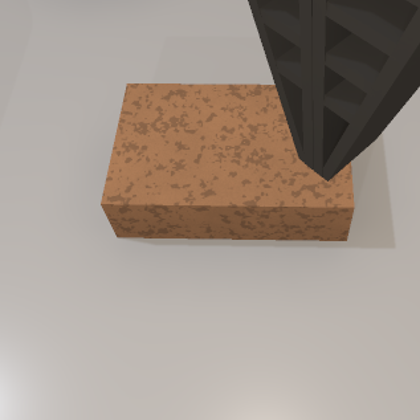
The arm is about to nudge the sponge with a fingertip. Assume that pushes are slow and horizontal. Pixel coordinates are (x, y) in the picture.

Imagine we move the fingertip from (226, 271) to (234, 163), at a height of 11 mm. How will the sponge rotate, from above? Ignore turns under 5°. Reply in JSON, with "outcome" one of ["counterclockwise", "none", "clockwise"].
{"outcome": "none"}
